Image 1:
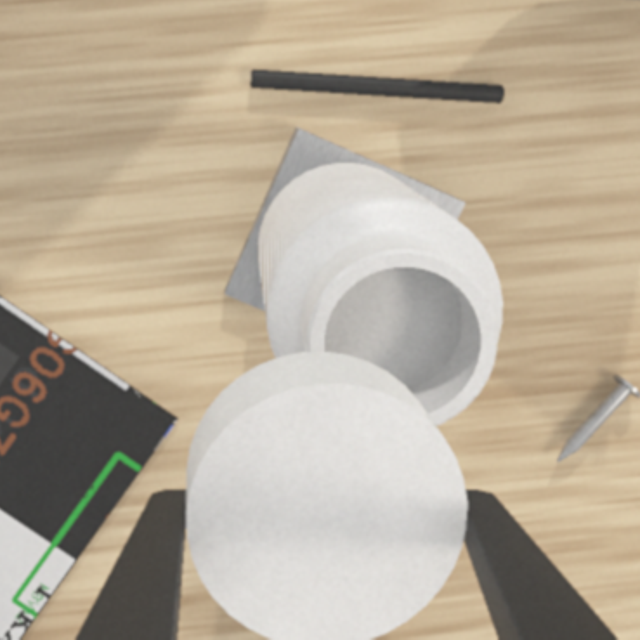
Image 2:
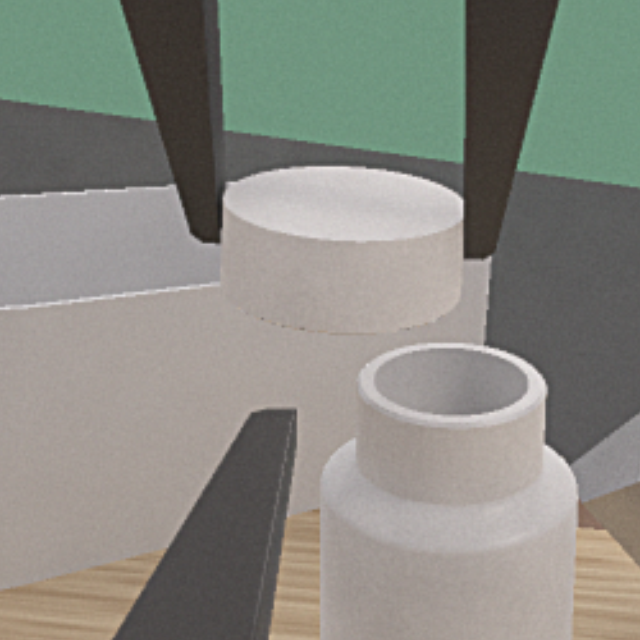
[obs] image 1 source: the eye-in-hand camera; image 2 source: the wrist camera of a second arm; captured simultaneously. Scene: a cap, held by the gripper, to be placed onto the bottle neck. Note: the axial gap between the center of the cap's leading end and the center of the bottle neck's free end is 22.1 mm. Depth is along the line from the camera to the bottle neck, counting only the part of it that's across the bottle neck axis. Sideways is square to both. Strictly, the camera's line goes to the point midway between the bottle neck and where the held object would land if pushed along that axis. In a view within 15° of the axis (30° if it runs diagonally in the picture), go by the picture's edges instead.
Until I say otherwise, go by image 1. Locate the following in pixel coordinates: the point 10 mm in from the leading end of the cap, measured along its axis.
(322, 502)
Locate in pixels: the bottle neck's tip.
(402, 343)
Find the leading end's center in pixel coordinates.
(313, 473)
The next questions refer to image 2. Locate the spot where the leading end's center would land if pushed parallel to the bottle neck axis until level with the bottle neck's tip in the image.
(340, 408)
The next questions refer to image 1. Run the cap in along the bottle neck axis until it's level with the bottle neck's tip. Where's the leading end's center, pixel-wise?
(303, 421)
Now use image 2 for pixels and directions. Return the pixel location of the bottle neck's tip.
(451, 379)
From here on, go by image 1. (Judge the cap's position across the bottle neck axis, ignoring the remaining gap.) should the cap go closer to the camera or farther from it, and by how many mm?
closer to the camera, 7.3 mm
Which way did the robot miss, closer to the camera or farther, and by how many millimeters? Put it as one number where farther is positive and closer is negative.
+7.3 mm
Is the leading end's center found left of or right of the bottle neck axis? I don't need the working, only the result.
left
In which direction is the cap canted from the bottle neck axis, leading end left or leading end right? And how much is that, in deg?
left, 3°
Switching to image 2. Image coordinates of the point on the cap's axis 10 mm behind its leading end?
(344, 228)
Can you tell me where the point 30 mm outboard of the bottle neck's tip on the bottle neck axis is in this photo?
(455, 219)
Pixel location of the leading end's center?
(341, 285)
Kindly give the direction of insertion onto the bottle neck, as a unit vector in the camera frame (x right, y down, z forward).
[-0.02, 0.98, 0.18]
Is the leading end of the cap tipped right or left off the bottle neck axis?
left
